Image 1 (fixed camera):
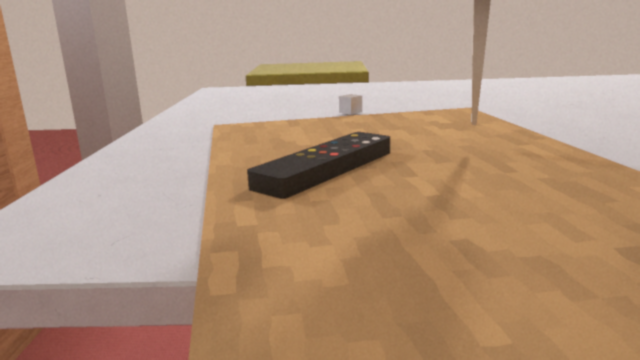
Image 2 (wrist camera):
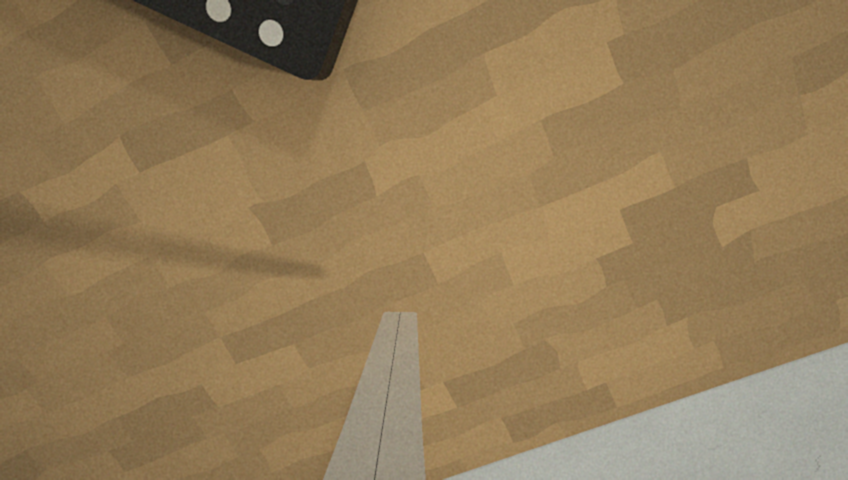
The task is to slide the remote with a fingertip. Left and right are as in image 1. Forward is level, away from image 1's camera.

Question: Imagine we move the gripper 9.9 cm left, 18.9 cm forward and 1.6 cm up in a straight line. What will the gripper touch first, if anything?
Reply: Nothing
